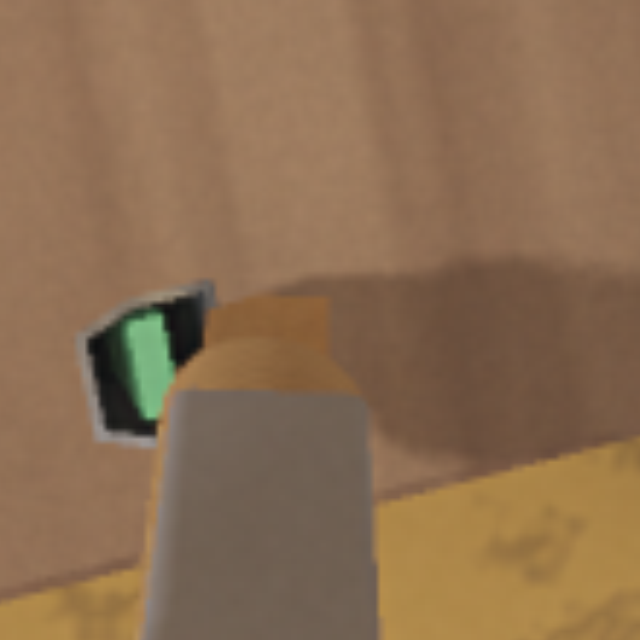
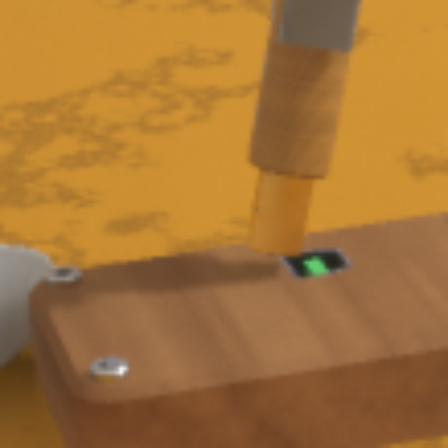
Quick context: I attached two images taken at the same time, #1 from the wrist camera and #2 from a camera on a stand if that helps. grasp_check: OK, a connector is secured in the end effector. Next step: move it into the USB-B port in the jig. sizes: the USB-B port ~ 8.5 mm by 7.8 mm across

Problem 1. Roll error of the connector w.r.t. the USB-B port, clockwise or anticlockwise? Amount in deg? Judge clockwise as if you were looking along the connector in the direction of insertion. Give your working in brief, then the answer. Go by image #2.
Across its tip, its midline runs from [248, 244] to [298, 252]
Matched to the USB-B port, that would run from [249, 246] to [298, 251]
So it's rolled about 12° clockwise
Answer: Clockwise, 12 degrees
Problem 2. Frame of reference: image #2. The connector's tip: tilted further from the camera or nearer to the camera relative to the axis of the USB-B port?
Nearer
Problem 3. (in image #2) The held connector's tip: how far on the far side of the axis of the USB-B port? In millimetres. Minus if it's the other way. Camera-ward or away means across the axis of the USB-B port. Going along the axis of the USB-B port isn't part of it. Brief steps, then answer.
Image #2: tip at [273, 248], USB-B port at [316, 262]
Image #1: tip at [265, 354], USB-B port at [156, 370]
Let g be the gap along the axis, d the offset away from image #2's camera, and s the offset to the right in image #2
s ≈ -6.0 mm
In image #2 it looks 2.4 mm out along the axis: 0.92 g + 0.39 d = 2.4
In image #1 it looks 3.1 mm out along the axis: 0.33 g + 0.75 d - 0.57 s = 3.1
Solving: g = 3.4 mm, d = -1.9 mm
Answer: -1.9
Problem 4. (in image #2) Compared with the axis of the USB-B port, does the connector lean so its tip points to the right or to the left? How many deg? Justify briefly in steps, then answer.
Tip at [273, 248]
20 mm back along its center line: [297, 113]
If it were straight, that would be at [265, 118]
The difference has a component of 32.9 px to the right
At about 7.15 px/mm, that's 32.9 / 7.15 = 4.6 mm
Its back end leans asin(4.6 / 20) = 13° that way, so its tip points to the left
Answer: Left, 13 degrees
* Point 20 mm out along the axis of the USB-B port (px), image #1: [225, 466]
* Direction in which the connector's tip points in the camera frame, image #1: [0.04, -0.36, 0.93]
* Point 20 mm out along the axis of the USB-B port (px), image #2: [309, 133]
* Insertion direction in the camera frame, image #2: [0.09, 0.93, 0.37]
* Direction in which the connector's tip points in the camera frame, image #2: [-0.15, 0.96, 0.23]
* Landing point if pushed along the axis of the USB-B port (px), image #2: [275, 270]
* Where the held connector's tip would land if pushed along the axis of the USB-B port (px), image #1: [253, 339]
